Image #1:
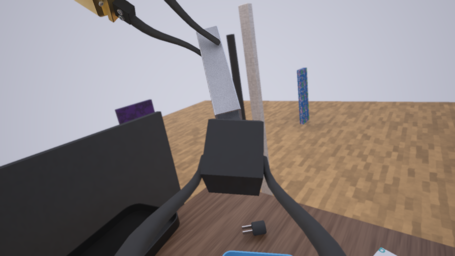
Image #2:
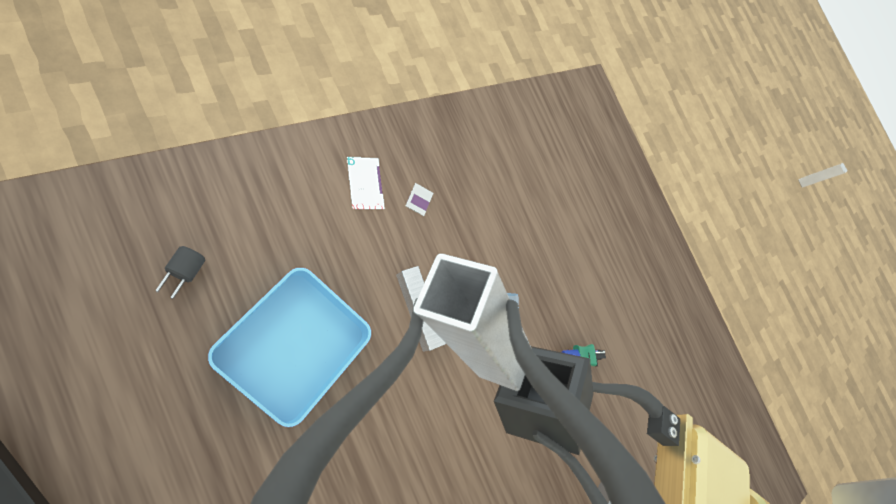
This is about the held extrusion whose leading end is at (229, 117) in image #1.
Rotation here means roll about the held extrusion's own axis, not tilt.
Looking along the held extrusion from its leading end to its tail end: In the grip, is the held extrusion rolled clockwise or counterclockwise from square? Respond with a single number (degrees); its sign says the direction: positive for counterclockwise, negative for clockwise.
20.2
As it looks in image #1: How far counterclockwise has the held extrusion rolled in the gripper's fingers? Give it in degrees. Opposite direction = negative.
20.2
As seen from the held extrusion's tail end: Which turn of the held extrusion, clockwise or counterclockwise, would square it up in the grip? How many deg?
Counterclockwise, 20.2 degrees
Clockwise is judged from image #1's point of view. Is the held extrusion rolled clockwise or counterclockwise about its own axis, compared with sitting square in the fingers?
Counterclockwise
